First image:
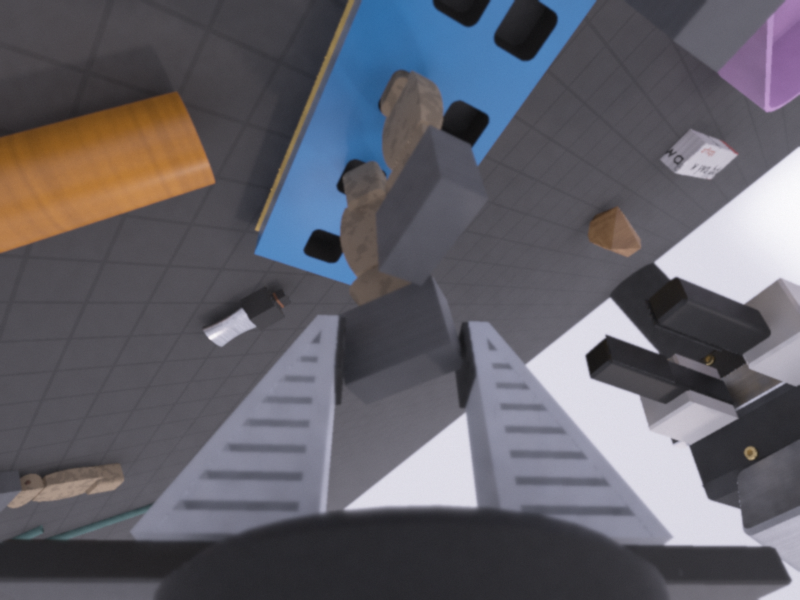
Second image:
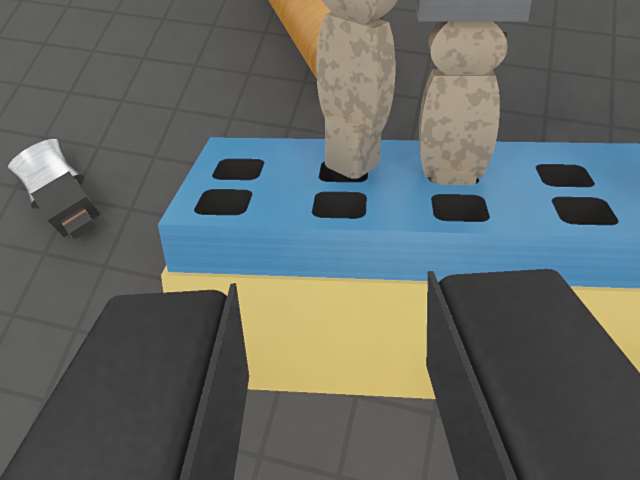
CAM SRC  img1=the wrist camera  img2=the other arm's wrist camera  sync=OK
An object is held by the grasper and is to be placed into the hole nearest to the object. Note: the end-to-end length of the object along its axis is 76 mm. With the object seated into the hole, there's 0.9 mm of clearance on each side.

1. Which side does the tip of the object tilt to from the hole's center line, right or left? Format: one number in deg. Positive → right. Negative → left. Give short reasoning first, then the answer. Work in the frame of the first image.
Tip at (366, 180)
50 mm back along its center line: (389, 291)
If it were straight, that would be at (370, 289)
The difference has a component of 18.8 px right
At about 3.88 px/mm, that's 18.8 / 3.88 = 4.8 mm
Its rear end leans asin(4.8 / 50) = 6° that way, so its tip points left
So: -6
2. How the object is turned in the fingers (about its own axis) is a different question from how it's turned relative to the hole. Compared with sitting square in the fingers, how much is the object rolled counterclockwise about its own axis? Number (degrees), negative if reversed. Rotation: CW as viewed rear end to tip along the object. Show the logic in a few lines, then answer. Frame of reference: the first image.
Across its tip, its midline runs from (350, 188) to (382, 172)
Square in the fingers, that would run from (348, 181) to (384, 180)
So it's rolled about 29° counterclockwise
So: 29
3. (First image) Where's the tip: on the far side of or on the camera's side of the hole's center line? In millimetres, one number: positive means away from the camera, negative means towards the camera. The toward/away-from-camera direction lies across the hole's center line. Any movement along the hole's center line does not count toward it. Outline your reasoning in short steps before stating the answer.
The first image: tip at (366, 180), hole at (361, 181)
The second image: tip at (352, 164), hole at (343, 171)
Let g be the gap along the axis, d the offset away from the first image's camera, and s the offset to the right in the first image
s ≈ 1.7 mm
In the first image it looks -0.3 mm out along the axis: 0.54 g + 0.84 d - 0.01 s = -0.3
In the second image it looks 1.8 mm out along the axis: 0.89 g - 0.18 d - 0.41 s = 1.8
Solving: g = 2.4 mm, d = -1.9 mm
So: -1.9
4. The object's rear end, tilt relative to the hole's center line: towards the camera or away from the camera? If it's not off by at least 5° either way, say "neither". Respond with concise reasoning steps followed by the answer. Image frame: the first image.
Tip at (366, 180)
50 mm back along its center line: (389, 291)
If it were straight, that would be at (370, 289)
The difference has a component of 3.4 px away from the camera
At about 2.73 px/mm, that's 3.4 / 2.73 = 1.2 mm
Its rear end leans asin(1.2 / 50) = 1° that way, so its tip points towards the camera
So: neither
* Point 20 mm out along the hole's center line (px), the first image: (362, 218)
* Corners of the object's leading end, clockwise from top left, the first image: (341, 175), (374, 158), (390, 185), (358, 201)
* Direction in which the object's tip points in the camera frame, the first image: [-0.16, -0.73, 0.66]
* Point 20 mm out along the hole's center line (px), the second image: (343, 105)
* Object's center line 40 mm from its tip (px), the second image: (356, 24)
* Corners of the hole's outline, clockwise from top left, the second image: (321, 159), (368, 160), (367, 182), (317, 181)
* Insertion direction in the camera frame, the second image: [0.02, 0.83, 0.55]
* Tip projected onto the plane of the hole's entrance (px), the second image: (352, 172)
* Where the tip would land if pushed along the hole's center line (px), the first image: (366, 176)
